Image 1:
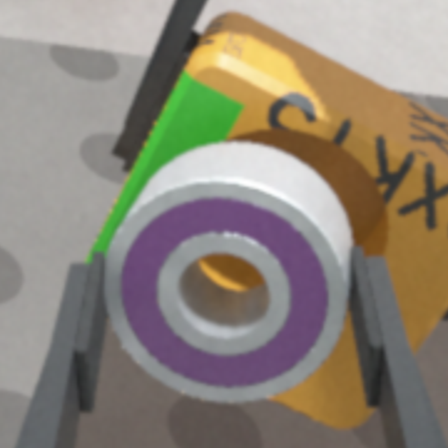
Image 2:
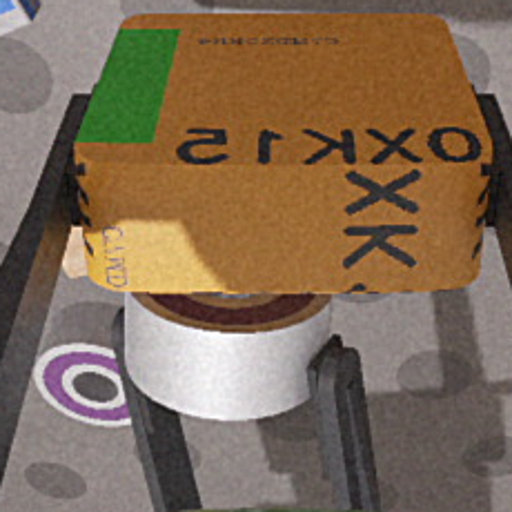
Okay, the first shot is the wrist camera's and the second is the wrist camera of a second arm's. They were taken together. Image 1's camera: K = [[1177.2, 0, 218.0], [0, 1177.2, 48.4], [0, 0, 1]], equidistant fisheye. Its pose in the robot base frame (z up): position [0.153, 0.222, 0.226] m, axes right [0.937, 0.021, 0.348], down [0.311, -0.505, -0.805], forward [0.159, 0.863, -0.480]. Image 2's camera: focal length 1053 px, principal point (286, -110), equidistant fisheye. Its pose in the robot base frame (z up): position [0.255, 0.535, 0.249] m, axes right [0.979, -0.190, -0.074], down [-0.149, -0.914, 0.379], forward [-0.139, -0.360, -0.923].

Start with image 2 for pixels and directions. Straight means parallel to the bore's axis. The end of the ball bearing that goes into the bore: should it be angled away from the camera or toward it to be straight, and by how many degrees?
Toward the camera, 6°
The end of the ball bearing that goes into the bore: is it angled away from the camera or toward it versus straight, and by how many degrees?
Away from the camera, 6°
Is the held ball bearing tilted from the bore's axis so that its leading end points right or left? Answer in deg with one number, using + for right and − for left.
4
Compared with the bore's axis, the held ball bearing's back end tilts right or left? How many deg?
Left, 4°
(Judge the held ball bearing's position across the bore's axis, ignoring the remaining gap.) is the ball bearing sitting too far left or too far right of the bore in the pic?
too far left
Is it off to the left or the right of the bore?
left
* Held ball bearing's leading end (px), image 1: (239, 250)
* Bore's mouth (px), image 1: (281, 227)
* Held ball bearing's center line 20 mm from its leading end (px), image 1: (223, 293)
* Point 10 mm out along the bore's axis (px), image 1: (276, 251)
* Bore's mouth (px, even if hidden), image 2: (263, 219)
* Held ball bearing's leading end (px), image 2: (230, 278)
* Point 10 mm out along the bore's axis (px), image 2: (264, 260)
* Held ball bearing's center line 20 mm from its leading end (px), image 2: (226, 357)
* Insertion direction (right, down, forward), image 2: [0.00, -0.97, -0.26]
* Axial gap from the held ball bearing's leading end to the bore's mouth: 15.0 mm
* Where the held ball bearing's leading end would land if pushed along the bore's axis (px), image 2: (228, 217)
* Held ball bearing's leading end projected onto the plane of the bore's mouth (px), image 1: (248, 214)
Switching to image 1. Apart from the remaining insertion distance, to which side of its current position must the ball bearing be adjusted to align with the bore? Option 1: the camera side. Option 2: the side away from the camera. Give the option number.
2
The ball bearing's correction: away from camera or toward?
Away from the camera.
